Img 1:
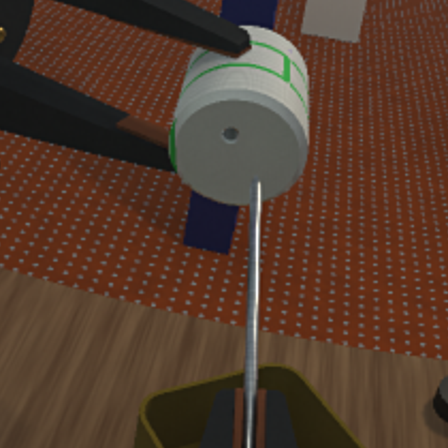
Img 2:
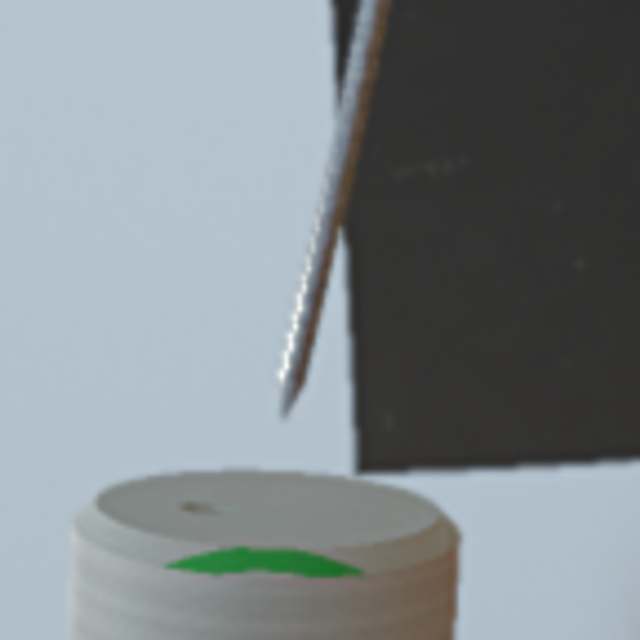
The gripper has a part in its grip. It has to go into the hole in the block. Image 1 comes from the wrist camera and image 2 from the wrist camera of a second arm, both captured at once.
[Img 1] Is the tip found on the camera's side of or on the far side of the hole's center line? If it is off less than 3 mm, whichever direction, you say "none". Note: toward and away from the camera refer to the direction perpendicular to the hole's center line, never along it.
Far side

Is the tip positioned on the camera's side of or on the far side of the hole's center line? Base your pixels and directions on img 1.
Far side

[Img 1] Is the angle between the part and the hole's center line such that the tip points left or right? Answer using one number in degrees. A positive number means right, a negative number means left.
-3.5

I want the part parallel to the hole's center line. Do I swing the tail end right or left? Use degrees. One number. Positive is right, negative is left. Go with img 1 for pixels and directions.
-3.5

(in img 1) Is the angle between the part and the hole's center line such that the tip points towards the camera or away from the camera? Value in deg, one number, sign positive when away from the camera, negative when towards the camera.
-10.2

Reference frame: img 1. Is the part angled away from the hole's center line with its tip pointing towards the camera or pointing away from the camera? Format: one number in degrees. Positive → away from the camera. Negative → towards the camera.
-10.2

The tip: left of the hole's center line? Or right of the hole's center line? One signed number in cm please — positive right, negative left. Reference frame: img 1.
0.65

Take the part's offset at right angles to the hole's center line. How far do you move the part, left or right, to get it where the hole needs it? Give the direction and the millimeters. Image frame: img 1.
6.5 mm left

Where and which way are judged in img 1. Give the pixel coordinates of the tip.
[255, 174]

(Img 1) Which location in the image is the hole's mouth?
[230, 135]

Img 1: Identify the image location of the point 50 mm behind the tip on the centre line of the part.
[250, 379]

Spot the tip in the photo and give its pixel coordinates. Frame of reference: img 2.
[282, 420]

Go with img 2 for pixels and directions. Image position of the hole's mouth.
[206, 507]

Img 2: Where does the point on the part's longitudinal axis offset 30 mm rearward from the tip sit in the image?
[362, 65]

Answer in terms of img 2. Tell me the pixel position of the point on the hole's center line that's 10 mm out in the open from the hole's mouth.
[211, 385]

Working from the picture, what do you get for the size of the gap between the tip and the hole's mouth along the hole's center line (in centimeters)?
0.63 cm

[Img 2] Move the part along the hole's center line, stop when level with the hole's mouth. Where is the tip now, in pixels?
[279, 493]

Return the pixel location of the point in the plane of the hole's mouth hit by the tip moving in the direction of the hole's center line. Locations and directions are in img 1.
[257, 158]
